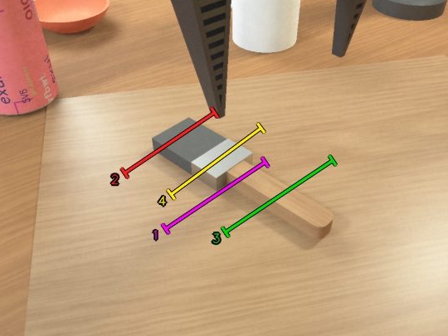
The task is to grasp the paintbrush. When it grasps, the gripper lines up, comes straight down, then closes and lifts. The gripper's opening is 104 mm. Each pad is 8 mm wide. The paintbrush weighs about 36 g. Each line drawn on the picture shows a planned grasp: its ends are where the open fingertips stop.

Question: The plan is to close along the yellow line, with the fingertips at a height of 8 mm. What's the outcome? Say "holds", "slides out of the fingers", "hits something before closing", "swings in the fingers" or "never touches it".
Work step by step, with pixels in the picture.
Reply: Open fingertips: (171, 194) and (261, 128)
Way in: clear.
The fingers overlap it by 5 mm from their tips.
Width at the pads: 40 mm
Once gripped, the pads press on it head-on.
Weight: about 36 g
Center of mass: (229, 168), 12 mm horizontally from the middle of where it's gripped
The pads can hold that.
Answer: holds
